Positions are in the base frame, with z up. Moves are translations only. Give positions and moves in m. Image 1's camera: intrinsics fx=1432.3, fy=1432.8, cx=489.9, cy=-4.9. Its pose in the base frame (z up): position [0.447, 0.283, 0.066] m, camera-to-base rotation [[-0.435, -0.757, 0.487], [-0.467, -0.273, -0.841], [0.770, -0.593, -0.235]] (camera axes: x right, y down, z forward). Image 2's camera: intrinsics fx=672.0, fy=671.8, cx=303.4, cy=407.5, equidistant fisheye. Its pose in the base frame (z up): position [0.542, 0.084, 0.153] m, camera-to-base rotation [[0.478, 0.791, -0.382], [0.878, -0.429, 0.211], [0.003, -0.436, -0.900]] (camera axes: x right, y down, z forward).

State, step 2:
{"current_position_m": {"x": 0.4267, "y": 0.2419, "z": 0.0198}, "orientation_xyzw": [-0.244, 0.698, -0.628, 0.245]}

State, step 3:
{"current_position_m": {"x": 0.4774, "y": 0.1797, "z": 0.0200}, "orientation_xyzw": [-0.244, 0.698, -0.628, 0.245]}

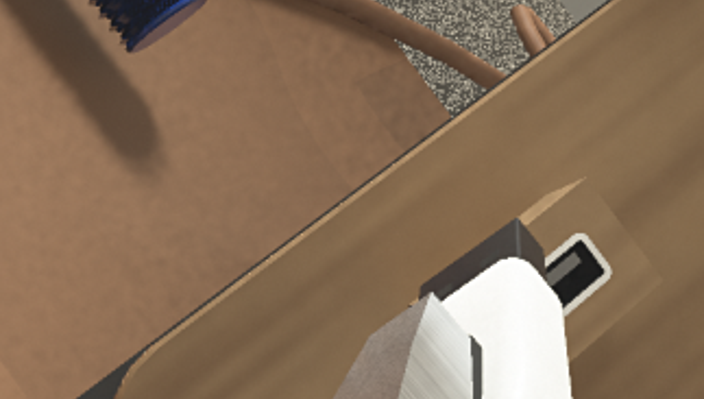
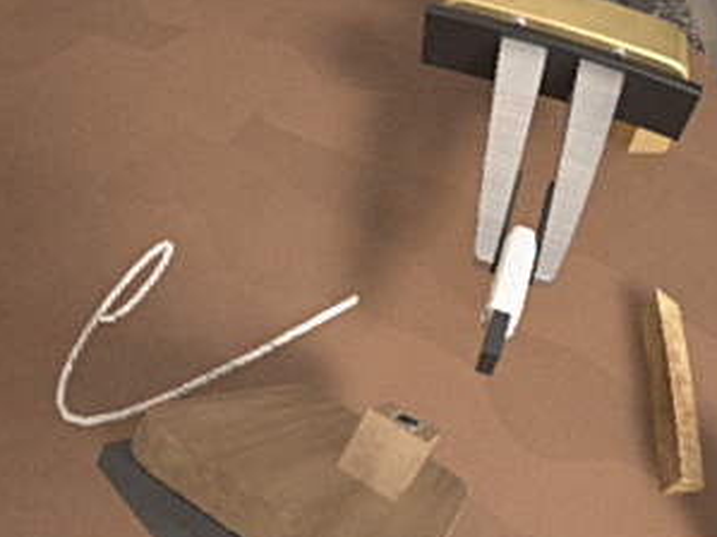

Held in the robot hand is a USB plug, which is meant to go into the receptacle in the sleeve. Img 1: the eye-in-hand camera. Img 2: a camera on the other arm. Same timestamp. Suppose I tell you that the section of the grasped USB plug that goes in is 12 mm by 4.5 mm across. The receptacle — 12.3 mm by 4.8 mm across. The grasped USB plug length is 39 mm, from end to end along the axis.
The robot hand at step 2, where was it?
{"x": 0.4267, "y": 0.2419, "z": 0.0198}
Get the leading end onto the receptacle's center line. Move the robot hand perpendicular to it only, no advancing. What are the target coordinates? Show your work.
Now at {"x": 0.4774, "y": 0.1797, "z": 0.0200}
Move by {"x": -0.0049, "y": -0.0096, "z": 0.0087}
x: 0.4774 - 0.0049 = 0.4725
y: 0.1797 - 0.0096 = 0.1701
z: 0.0200 + 0.0087 = 0.0287
Final answer: {"x": 0.4725, "y": 0.1701, "z": 0.0287}
